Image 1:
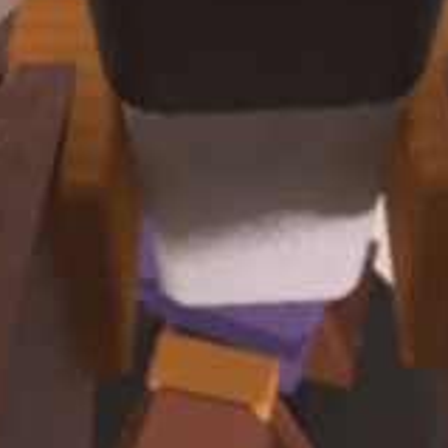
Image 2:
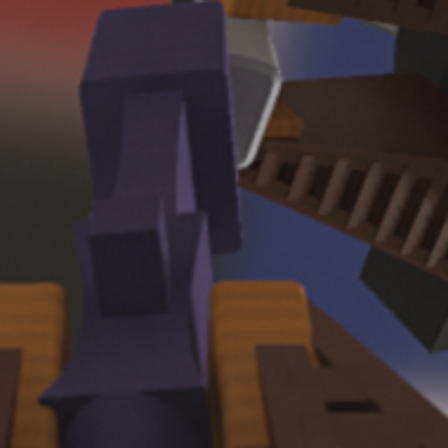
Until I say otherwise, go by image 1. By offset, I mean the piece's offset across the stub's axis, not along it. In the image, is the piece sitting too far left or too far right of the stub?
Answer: Left

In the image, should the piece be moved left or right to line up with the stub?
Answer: Right

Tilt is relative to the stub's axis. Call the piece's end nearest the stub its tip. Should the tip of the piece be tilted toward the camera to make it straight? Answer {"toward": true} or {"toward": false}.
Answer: {"toward": false}

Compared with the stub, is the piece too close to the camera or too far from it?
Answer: Too far

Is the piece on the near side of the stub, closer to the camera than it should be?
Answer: No

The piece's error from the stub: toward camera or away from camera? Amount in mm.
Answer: Away from camera, 8.5 mm.
